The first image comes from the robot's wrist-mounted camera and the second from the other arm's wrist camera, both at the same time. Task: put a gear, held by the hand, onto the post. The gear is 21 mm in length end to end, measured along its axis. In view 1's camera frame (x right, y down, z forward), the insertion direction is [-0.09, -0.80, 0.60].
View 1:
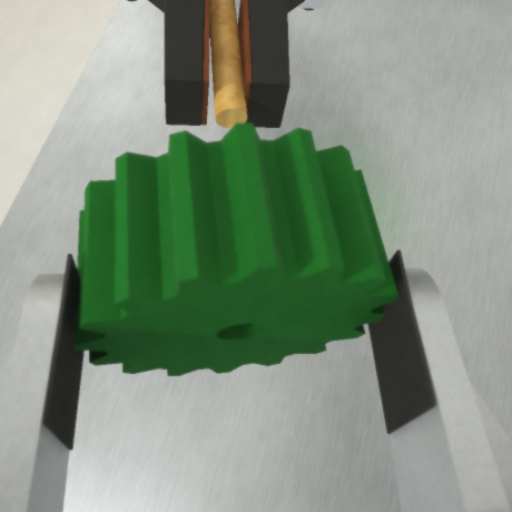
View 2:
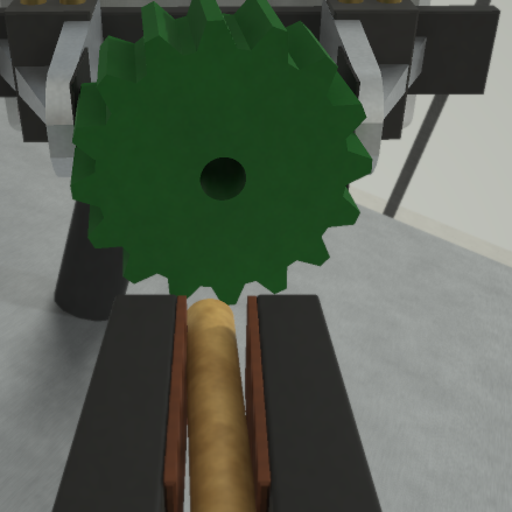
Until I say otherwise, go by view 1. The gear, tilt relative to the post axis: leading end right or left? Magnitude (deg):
left, 3°
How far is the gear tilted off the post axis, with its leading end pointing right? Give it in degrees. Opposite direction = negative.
-3
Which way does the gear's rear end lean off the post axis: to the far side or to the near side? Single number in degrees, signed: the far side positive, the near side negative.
0
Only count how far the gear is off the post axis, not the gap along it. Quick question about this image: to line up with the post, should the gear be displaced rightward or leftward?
It should be displaced rightward.
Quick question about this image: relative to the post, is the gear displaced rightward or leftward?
It's displaced leftward.
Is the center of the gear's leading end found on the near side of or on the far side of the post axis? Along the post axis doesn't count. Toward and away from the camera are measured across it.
near side
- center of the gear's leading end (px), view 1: [225, 206]
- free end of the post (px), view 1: [231, 118]
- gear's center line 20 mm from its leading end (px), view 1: [239, 322]
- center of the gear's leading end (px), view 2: [223, 179]
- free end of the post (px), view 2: [209, 319]
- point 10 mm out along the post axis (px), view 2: [206, 281]
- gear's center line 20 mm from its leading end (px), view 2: [211, 133]
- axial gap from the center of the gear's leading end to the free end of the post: 26.2 mm
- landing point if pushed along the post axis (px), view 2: [234, 262]
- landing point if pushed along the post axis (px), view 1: [217, 91]
